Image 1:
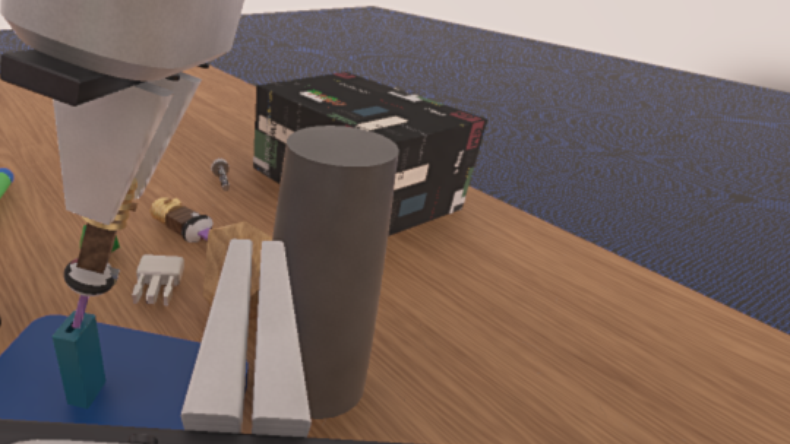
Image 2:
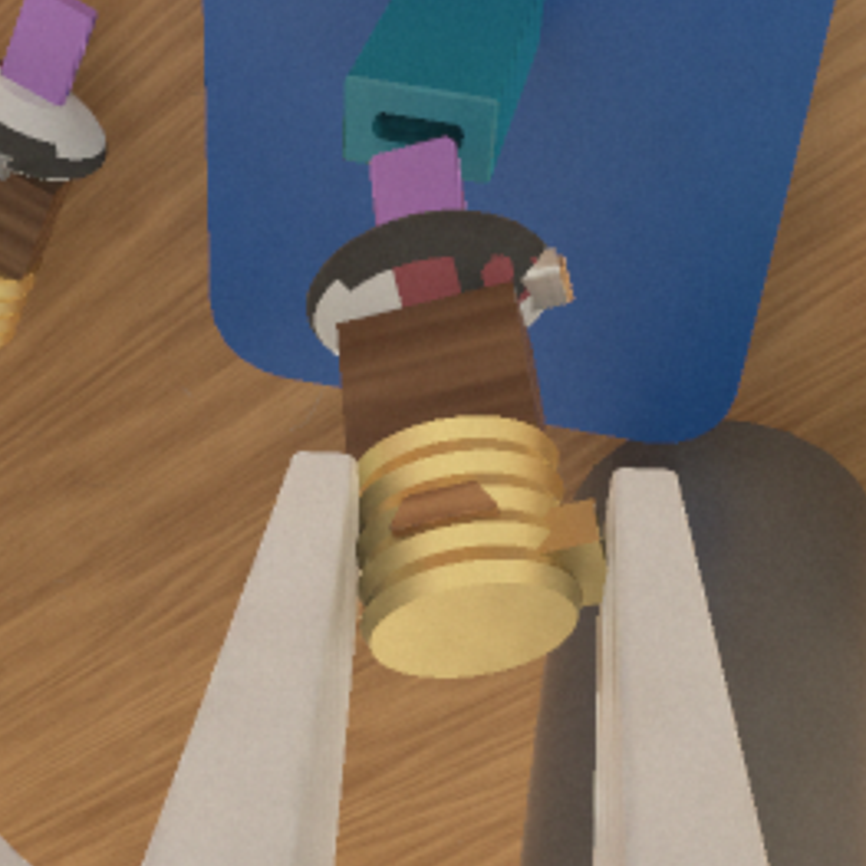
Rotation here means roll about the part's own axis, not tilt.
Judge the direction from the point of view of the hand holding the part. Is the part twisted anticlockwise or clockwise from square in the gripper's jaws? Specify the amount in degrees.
anticlockwise, 13.9°

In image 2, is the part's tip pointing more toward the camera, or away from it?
away
